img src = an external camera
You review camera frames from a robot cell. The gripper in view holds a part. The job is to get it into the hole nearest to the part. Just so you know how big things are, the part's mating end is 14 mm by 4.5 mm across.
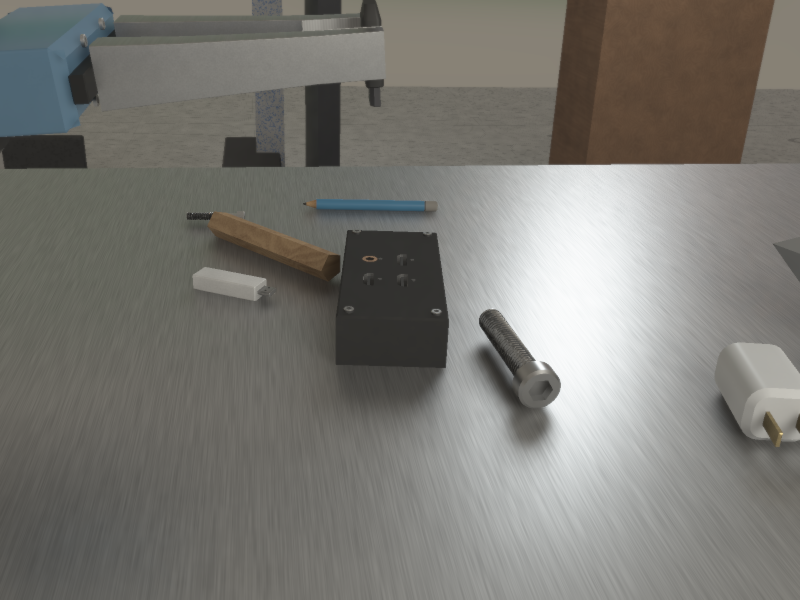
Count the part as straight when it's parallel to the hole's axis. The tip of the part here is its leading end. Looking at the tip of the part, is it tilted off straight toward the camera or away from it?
Away

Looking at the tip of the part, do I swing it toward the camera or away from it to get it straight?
Toward

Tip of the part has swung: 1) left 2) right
2

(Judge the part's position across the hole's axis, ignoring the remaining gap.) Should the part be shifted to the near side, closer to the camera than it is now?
No

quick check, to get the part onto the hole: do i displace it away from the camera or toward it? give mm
away from the camera, 3.5 mm
